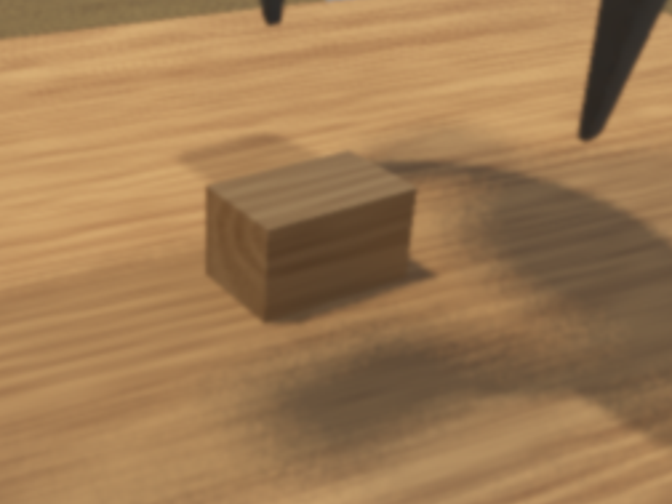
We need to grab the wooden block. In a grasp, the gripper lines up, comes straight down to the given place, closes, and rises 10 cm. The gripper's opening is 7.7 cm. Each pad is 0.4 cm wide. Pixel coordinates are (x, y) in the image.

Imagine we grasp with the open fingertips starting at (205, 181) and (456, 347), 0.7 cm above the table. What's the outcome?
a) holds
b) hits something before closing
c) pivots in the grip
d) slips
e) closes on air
a
